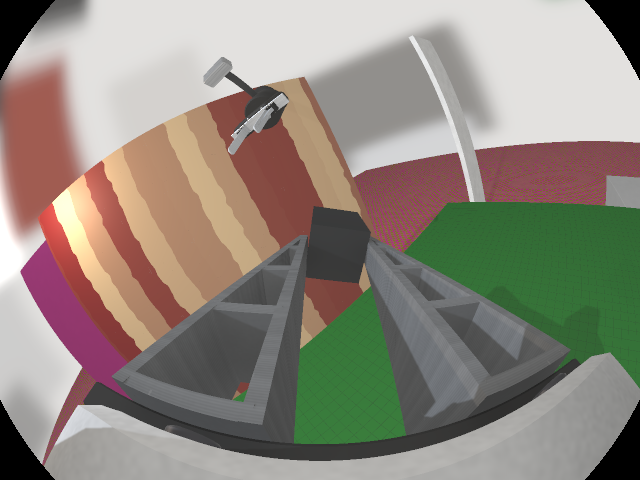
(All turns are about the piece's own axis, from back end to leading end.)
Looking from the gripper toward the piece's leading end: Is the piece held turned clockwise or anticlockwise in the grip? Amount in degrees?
7.9° clockwise

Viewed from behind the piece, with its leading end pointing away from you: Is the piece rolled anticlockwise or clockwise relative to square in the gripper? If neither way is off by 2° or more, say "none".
Clockwise

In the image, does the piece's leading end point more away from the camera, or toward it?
Away

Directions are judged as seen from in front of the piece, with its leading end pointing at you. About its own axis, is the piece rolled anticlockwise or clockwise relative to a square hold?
Anticlockwise

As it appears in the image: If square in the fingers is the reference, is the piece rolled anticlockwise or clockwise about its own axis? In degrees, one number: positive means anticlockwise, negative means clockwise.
-7.9
